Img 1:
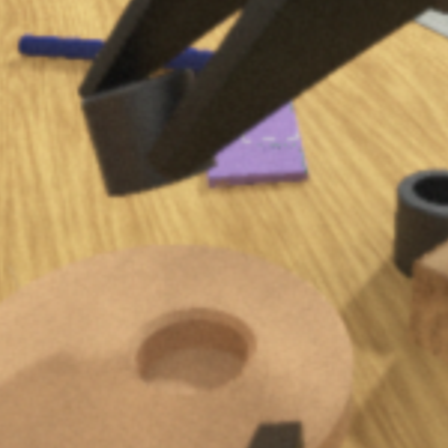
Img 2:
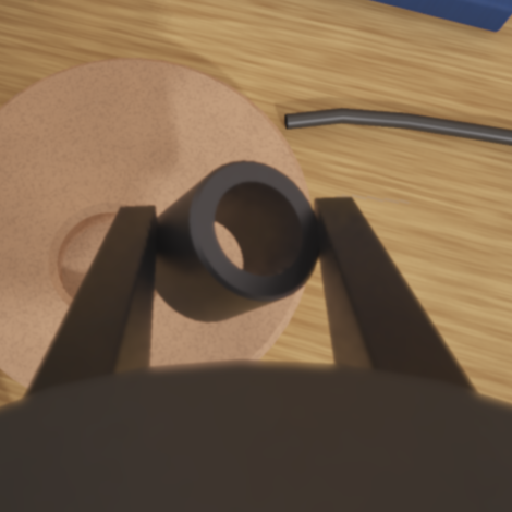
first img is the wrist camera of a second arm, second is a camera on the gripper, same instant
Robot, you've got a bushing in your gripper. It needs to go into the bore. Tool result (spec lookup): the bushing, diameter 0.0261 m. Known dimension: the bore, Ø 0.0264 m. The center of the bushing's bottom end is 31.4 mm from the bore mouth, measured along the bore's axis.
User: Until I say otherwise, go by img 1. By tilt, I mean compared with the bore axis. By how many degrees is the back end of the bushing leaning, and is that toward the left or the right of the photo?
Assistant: 9°, toward the left.

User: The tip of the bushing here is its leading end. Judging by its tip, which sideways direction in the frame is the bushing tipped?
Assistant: Right

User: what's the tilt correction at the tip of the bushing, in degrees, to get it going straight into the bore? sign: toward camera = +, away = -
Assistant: -20°

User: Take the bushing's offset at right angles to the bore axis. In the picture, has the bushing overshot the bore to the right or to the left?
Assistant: It has overshot to the left.

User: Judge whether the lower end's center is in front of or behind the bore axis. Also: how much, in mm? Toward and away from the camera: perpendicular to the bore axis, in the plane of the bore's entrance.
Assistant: 23.7 mm behind

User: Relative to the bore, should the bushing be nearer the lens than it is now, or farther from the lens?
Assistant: Nearer

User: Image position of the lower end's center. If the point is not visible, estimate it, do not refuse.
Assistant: (162, 178)

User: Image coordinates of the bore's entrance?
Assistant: (190, 348)

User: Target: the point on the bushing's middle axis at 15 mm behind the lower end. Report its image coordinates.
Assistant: (144, 116)

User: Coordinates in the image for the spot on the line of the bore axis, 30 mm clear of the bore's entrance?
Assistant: (176, 237)

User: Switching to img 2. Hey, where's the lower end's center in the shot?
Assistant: (204, 259)

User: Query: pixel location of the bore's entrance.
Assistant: (108, 259)

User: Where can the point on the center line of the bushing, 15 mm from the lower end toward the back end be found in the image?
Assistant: (238, 239)

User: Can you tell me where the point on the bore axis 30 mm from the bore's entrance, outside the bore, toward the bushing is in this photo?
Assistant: (97, 222)

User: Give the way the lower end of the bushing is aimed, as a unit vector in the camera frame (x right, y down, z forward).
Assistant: [-0.36, 0.29, 0.89]

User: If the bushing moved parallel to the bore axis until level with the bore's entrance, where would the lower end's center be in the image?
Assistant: (197, 292)

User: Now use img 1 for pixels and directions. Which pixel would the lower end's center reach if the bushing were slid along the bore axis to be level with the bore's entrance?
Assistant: (176, 289)

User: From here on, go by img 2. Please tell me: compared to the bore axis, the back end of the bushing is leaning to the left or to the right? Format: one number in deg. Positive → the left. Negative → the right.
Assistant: -22
